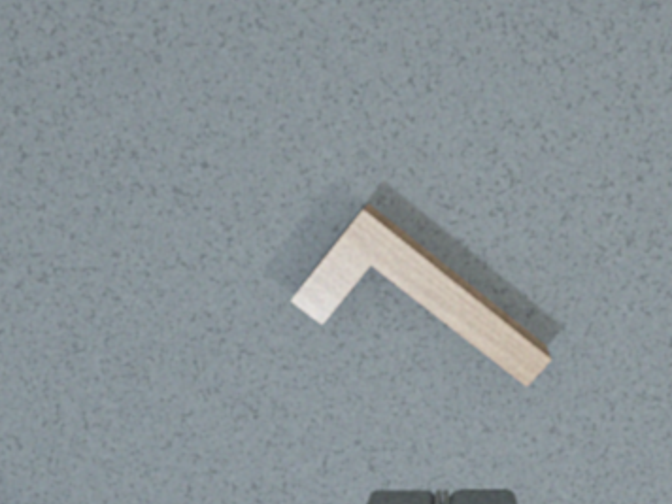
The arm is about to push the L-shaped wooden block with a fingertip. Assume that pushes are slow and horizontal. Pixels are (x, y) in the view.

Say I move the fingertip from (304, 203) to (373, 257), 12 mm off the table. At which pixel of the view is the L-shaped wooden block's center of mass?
(420, 291)

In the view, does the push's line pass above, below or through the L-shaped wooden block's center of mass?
Through it

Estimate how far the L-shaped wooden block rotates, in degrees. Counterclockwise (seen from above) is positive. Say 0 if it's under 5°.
0
